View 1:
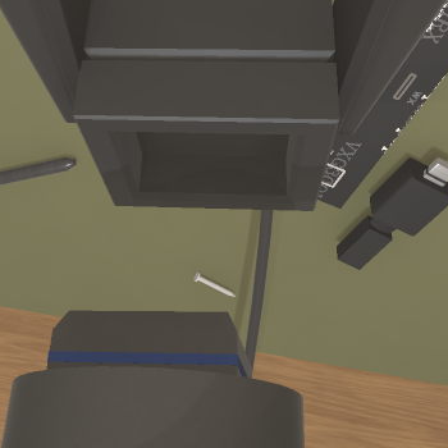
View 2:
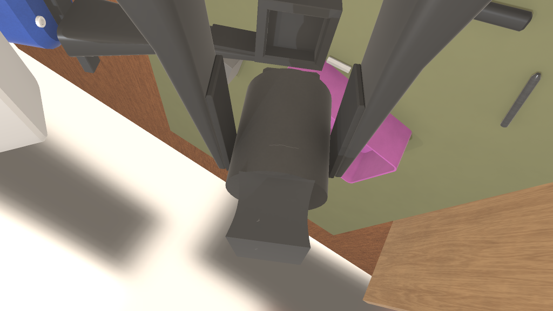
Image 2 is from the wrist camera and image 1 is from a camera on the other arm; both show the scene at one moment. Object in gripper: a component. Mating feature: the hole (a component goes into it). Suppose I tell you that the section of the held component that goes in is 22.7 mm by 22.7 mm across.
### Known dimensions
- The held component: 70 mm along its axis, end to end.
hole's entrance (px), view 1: (209, 171)
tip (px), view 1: (162, 330)
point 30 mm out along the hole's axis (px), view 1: (200, 387)
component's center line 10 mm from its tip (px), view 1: (156, 412)
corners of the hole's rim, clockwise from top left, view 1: (115, 134), (297, 138), (286, 201), (138, 197)
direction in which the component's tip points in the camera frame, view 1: [0.04, -0.83, 0.55]
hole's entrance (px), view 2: (293, 39)
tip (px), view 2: (290, 86)
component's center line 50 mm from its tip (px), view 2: (276, 193)
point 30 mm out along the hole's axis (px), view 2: (290, 90)
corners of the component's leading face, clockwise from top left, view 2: (267, 67), (316, 72), (310, 103), (267, 98)
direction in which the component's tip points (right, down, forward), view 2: [0.12, -0.87, 0.48]
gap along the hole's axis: 23 mm
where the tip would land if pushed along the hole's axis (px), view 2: (292, 49)
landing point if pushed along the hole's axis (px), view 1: (172, 171)

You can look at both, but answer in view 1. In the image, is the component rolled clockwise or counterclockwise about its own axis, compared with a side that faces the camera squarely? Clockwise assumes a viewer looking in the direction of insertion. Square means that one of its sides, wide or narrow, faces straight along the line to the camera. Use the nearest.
counterclockwise

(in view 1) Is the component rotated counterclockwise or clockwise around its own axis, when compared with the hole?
counterclockwise

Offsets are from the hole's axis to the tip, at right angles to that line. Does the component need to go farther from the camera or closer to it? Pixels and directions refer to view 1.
Closer to the camera, by 1 mm.

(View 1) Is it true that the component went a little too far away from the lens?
Yes

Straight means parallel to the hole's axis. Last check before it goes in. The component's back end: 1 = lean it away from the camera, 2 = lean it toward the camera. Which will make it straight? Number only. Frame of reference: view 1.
1

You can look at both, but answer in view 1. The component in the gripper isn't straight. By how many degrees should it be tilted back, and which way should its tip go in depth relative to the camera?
3.1°, tip toward the camera
